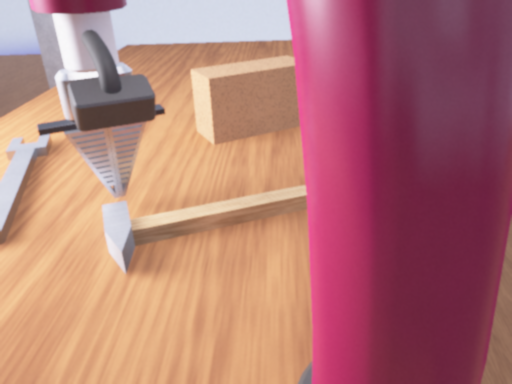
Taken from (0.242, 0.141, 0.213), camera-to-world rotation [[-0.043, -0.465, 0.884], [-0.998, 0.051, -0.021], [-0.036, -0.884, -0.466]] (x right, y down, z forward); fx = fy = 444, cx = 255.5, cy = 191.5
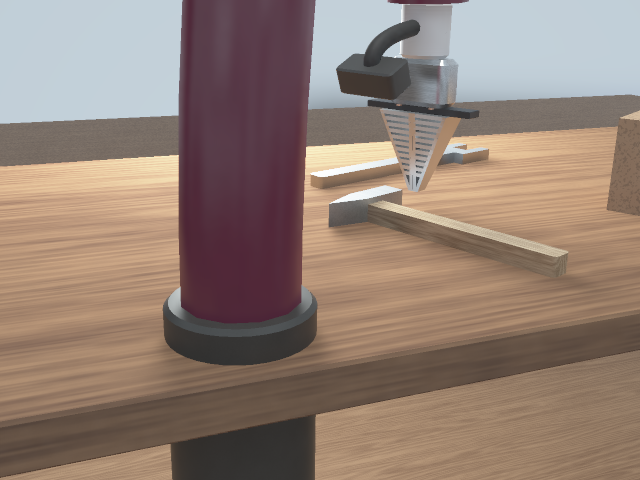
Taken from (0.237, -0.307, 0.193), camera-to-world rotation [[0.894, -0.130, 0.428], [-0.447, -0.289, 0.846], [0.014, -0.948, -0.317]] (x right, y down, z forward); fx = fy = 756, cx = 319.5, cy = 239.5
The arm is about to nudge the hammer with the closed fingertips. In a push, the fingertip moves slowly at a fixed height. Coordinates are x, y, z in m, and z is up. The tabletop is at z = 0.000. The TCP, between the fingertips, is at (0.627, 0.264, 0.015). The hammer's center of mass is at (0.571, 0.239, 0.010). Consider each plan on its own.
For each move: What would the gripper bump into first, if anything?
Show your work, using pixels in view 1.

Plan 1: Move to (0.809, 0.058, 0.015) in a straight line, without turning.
Path of the gripper's tip: (118, 194) to (304, 122)
Height above the table: 0.015 m to 0.015 m
Nothing is in the way.
Answer: Nothing

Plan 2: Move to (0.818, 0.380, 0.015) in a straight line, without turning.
Path of the gripper's tip: (118, 194) to (65, 132)
Height above the table: 0.015 m to 0.015 m
Nothing is in the way.
Answer: Nothing
